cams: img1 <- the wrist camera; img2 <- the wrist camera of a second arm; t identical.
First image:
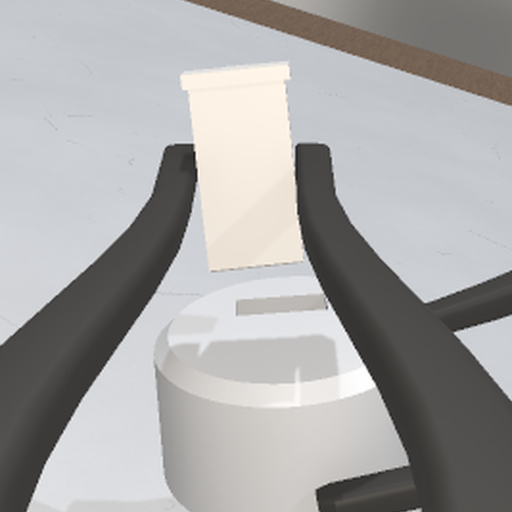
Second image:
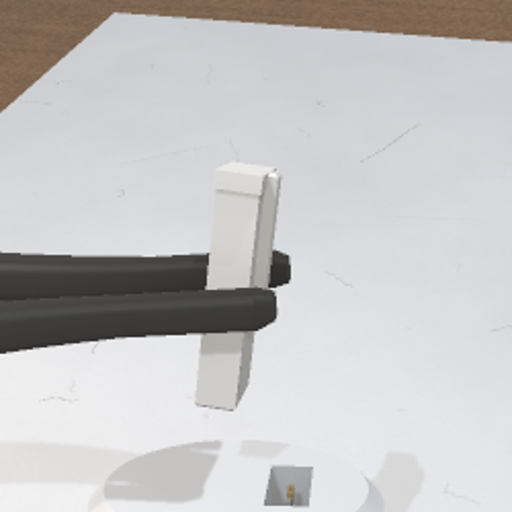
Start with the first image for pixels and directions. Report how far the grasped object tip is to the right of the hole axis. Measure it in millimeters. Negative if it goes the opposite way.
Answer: -3.2
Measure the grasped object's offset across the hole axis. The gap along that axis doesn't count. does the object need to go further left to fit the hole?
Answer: no
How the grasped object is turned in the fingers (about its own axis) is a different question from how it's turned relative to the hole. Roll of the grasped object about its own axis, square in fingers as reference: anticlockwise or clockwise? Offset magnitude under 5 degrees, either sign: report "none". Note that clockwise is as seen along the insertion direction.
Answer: none
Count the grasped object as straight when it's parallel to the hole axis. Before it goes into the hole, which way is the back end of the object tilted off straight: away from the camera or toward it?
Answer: The back end is tilted 7° away from the camera.
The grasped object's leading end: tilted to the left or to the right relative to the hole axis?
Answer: right
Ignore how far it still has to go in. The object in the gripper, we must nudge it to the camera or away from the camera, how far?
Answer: Away from the camera, 8.9 mm.
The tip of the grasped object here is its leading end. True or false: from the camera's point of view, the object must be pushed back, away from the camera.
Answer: True
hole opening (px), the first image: [281, 304]
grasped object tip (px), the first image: [257, 262]
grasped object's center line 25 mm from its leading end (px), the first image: [237, 85]
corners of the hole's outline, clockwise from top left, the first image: [236, 299], [325, 293], [328, 309], [236, 315]
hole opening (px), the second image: [289, 485]
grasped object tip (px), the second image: [222, 395]
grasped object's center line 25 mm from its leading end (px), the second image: [244, 190]
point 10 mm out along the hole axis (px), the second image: [290, 410]
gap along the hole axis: 10.6 mm
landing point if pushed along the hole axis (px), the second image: [223, 473]
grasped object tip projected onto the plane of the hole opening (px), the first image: [261, 332]
